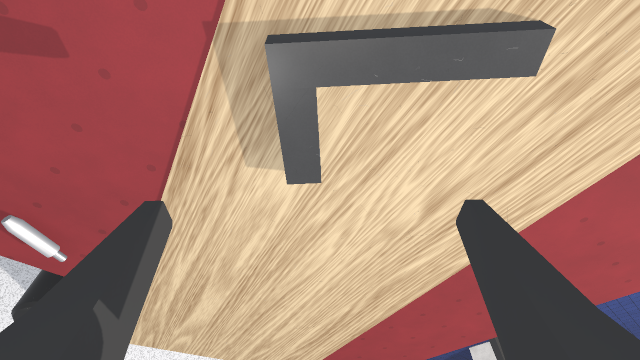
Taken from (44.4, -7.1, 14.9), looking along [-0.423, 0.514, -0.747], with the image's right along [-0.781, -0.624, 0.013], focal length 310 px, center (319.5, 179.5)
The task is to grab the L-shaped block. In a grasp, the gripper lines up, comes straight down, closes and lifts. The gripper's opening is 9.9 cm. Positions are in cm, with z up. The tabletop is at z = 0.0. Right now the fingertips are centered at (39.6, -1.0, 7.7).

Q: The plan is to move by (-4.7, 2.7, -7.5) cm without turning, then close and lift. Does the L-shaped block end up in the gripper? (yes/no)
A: no
